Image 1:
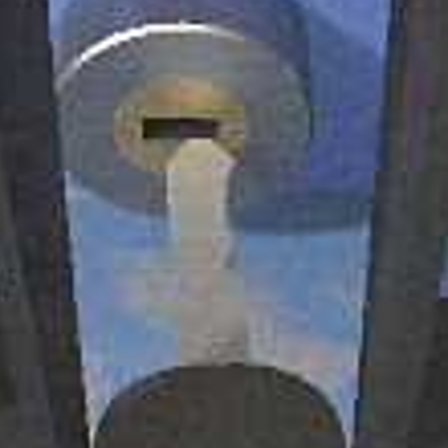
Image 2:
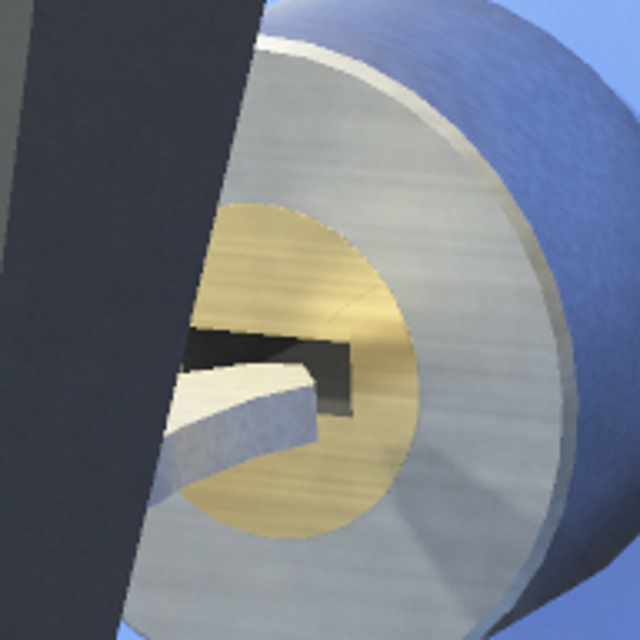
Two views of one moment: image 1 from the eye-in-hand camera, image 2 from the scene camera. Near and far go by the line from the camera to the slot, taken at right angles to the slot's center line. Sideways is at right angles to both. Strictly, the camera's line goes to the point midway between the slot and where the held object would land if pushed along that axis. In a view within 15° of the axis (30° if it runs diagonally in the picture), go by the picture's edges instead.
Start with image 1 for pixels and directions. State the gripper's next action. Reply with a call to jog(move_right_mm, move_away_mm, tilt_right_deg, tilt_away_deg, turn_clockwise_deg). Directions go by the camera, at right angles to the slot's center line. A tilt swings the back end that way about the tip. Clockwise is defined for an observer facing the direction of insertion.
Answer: jog(-1.8, -0.1, -2, 3, 2)
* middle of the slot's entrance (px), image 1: (180, 129)
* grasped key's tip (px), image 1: (200, 147)
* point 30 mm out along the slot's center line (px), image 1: (176, 393)
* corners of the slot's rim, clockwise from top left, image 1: (142, 117), (219, 119), (218, 141), (142, 139)
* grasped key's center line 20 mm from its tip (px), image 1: (210, 309)
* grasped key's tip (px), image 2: (280, 392)
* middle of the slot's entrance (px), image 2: (266, 371)
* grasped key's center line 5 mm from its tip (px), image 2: (214, 420)
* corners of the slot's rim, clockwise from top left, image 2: (180, 325), (350, 342), (353, 417), (183, 399)
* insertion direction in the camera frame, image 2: [0.50, -0.17, 0.85]
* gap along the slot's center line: 2.3 mm
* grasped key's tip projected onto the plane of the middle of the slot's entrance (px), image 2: (311, 377)
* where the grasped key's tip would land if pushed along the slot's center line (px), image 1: (200, 130)
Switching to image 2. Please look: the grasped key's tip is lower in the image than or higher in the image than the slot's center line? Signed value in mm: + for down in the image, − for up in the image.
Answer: 0.9
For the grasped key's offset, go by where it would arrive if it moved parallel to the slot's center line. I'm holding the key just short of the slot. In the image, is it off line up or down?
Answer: down
